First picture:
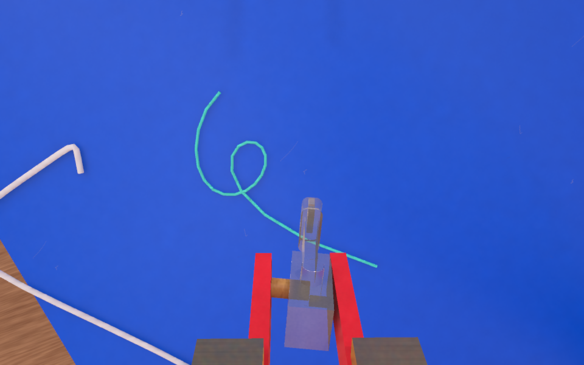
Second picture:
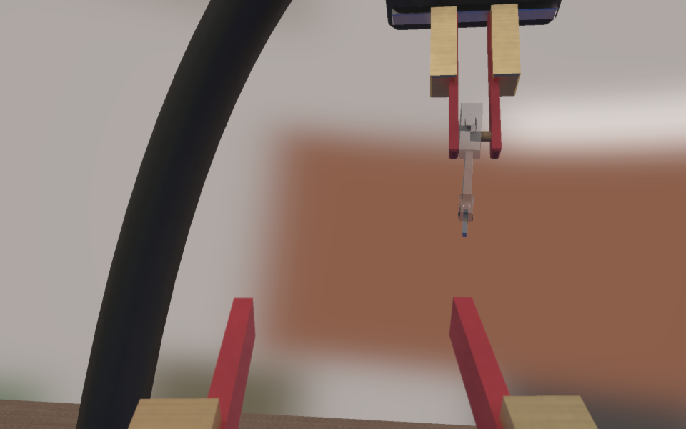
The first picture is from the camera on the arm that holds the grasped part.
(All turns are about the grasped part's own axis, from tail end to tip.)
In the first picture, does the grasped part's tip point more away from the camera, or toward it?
Away
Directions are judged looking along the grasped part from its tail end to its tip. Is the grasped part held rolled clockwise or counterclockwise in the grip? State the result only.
Clockwise
